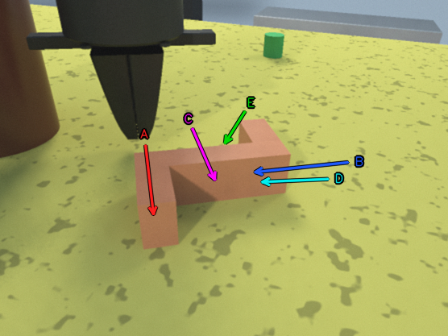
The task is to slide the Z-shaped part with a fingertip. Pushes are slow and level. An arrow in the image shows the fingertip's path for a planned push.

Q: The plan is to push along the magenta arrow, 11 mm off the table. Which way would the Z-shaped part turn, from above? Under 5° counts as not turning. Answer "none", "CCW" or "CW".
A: none
